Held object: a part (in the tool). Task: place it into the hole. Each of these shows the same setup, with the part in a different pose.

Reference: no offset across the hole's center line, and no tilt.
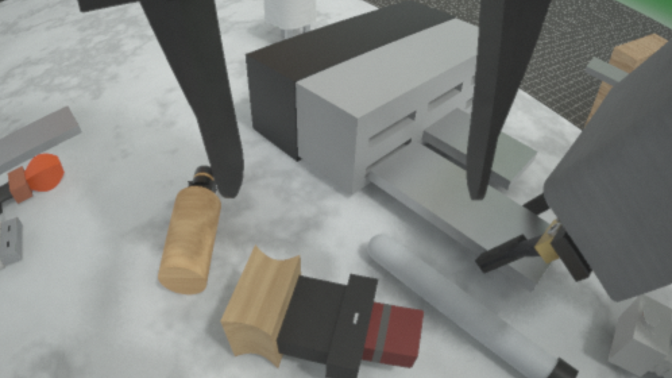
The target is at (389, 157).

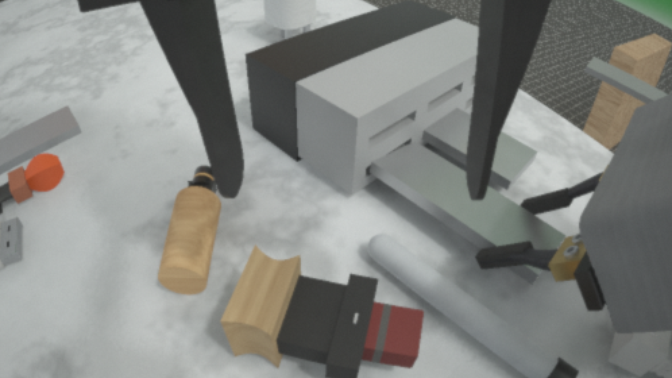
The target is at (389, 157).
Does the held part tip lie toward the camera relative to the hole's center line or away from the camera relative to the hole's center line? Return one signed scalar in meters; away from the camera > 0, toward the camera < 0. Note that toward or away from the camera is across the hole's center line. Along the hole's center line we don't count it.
0.0018
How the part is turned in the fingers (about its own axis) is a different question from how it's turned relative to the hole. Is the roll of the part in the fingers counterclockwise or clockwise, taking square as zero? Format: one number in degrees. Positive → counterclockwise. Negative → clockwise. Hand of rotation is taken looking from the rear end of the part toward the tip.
-8

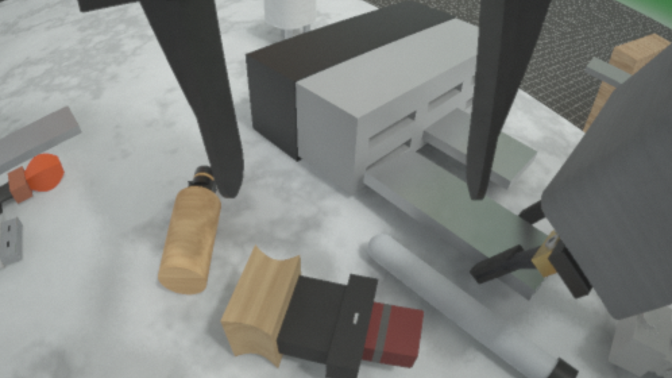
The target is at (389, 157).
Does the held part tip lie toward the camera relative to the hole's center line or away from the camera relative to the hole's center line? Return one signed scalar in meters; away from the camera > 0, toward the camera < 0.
-0.0044
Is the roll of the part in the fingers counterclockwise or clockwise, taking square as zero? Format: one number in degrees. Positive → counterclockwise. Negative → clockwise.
-8

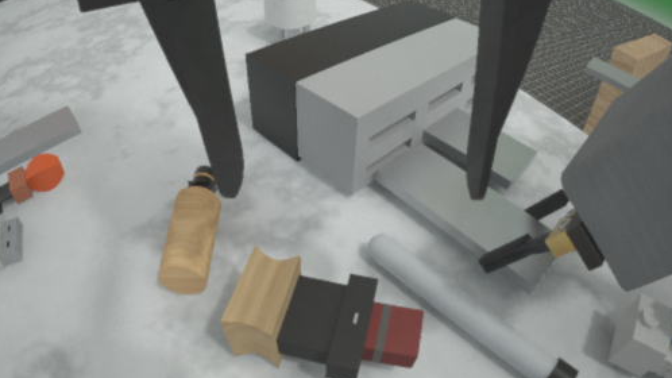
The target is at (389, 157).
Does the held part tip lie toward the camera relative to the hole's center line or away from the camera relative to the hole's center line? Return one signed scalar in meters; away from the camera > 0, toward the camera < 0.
0.0067
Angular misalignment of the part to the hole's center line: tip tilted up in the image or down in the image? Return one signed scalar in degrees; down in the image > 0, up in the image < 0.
-2
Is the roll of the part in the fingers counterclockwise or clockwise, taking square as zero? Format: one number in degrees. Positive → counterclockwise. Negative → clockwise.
4

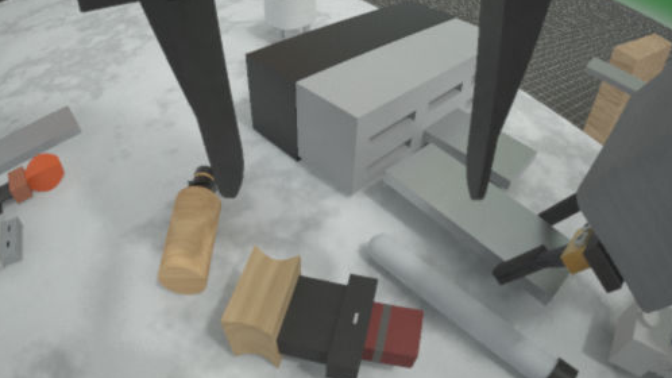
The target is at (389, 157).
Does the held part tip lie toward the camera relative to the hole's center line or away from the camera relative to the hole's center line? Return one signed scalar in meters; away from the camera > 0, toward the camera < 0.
-0.0035
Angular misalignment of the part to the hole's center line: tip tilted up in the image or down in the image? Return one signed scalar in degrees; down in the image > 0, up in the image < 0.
-3
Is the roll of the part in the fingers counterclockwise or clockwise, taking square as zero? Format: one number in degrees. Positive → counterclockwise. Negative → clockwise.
0

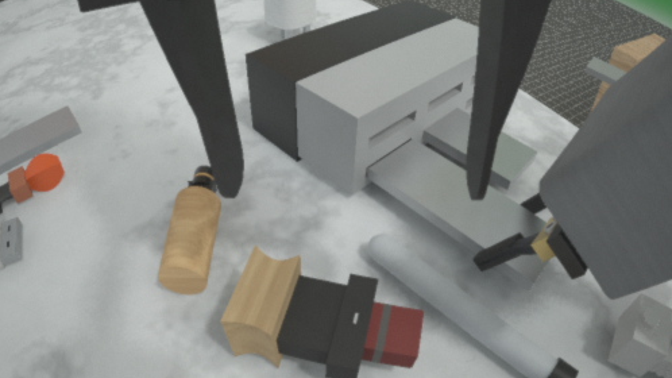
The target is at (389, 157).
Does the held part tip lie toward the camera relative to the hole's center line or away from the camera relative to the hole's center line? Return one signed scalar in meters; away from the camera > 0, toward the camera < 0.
0.0002
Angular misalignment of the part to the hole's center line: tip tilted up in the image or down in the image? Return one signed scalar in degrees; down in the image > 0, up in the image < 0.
0
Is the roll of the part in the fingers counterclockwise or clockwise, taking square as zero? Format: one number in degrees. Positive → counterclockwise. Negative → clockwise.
0

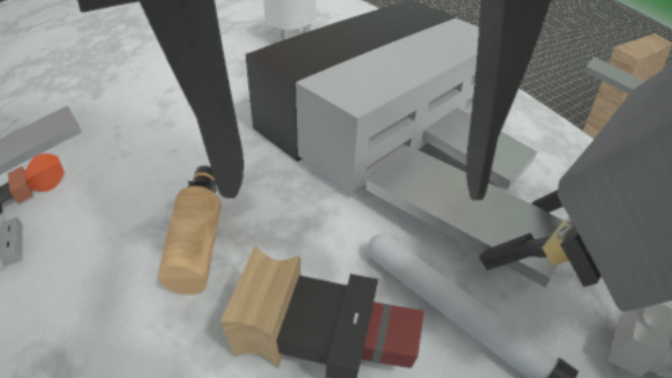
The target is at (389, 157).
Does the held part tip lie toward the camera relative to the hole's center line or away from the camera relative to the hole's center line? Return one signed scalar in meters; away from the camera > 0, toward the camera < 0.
-0.0051
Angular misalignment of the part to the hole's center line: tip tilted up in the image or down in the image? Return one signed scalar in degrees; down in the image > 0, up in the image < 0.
6
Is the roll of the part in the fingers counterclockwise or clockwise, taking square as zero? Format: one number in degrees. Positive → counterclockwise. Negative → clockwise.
1

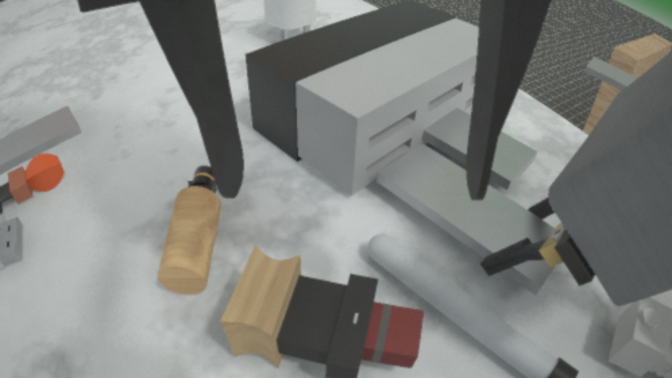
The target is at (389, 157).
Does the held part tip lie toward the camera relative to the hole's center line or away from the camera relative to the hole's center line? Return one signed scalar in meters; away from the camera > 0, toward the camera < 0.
0.0040
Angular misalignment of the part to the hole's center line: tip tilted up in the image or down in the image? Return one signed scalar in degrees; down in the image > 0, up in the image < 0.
-1
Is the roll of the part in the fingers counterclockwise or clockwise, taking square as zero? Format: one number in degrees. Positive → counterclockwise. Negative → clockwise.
-1
